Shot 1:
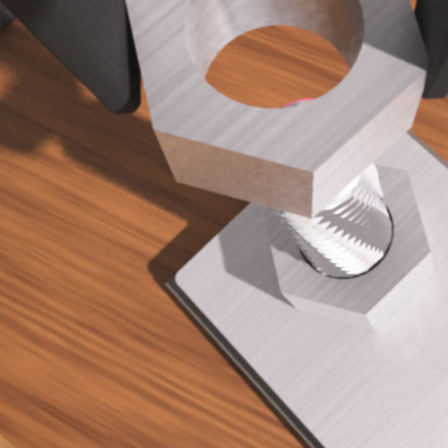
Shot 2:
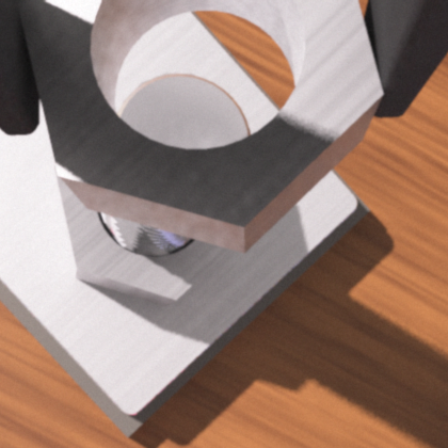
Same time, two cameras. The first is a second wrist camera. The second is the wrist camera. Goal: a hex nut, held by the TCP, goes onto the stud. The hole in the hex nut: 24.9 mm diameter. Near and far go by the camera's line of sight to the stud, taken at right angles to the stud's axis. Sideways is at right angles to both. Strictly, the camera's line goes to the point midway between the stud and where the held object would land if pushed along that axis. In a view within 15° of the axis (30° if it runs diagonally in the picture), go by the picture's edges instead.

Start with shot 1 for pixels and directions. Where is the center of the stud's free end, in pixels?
(306, 151)

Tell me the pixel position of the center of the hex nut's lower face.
(278, 93)

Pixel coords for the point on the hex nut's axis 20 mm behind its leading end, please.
(274, 27)

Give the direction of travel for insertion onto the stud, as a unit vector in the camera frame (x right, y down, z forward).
[0.20, 0.27, 0.94]

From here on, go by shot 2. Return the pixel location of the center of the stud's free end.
(183, 141)

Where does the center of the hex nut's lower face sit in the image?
(205, 97)

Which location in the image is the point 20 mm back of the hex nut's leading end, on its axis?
(197, 44)

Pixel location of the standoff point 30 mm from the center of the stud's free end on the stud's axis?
(211, 86)

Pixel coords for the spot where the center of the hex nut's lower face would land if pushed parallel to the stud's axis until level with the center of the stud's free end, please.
(183, 141)

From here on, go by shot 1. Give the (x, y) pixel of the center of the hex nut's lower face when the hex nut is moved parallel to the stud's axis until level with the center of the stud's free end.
(306, 152)

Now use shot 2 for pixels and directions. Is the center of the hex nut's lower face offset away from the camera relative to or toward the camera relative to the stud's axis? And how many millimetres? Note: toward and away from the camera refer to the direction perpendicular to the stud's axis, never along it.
0 mm

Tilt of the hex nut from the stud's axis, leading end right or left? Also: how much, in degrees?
right, 10.3 deg

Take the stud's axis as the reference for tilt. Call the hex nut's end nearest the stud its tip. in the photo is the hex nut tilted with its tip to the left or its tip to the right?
right

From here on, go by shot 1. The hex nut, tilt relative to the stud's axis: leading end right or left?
left

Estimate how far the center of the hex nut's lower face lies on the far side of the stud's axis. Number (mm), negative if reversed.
0
